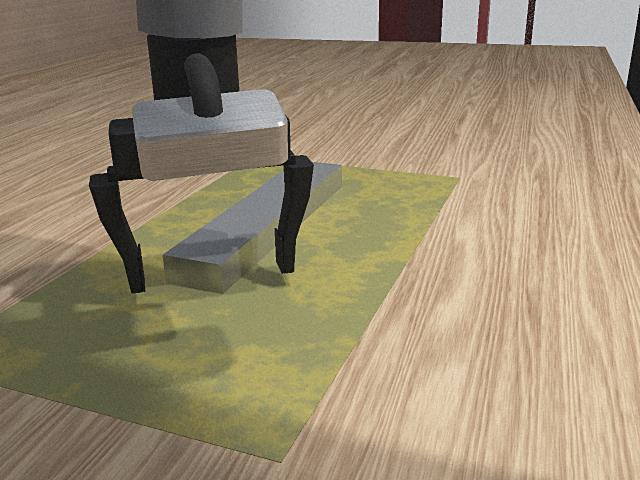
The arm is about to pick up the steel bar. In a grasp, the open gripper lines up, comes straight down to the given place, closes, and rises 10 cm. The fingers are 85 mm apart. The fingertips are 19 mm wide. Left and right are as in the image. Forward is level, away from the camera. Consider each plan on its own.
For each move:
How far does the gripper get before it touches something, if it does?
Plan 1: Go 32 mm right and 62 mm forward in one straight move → About 19 mm
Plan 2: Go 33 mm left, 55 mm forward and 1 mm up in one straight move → About 28 mm
